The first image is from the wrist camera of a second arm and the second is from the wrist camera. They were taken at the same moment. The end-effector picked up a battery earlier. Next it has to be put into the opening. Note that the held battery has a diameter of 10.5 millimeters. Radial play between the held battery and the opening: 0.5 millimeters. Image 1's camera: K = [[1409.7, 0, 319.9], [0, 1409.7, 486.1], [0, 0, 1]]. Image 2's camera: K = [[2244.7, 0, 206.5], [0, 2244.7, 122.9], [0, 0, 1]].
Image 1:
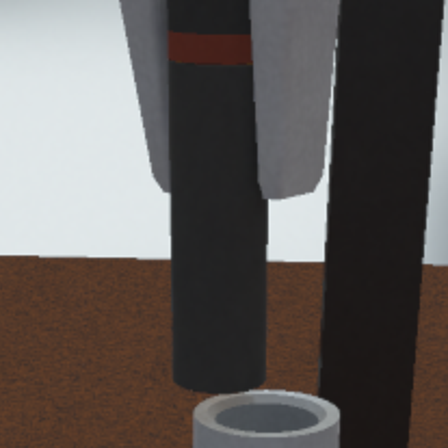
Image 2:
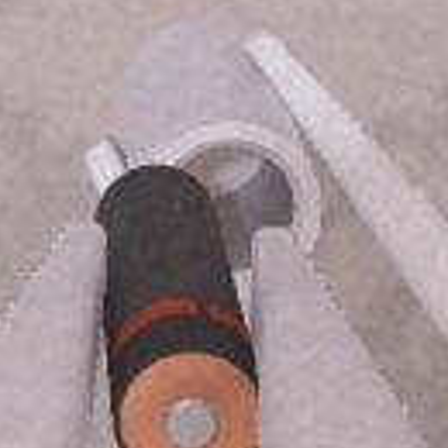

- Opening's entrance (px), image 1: (266, 412)
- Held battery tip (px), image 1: (219, 381)
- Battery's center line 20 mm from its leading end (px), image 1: (219, 202)
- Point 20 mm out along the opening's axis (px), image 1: (269, 232)
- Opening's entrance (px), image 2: (229, 212)
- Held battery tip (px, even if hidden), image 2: (155, 221)
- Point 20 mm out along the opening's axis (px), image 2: (250, 288)
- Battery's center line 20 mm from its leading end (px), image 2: (169, 299)
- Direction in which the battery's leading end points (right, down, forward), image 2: [-0.08, -0.26, 0.96]
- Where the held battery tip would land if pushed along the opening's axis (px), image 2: (154, 213)
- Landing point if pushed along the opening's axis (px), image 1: (219, 401)

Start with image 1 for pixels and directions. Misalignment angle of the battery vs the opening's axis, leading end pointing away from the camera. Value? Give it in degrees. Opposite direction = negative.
0

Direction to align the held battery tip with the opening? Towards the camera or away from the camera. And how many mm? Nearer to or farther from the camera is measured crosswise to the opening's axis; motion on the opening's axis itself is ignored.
4 mm towards

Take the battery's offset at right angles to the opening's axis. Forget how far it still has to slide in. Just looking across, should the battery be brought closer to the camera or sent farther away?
closer

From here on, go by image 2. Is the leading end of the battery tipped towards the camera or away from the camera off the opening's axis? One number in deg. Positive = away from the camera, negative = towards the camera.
0

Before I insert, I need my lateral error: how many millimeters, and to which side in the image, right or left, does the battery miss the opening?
6 mm, left

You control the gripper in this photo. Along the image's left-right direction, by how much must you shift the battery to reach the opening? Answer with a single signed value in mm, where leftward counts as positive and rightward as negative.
-6 mm
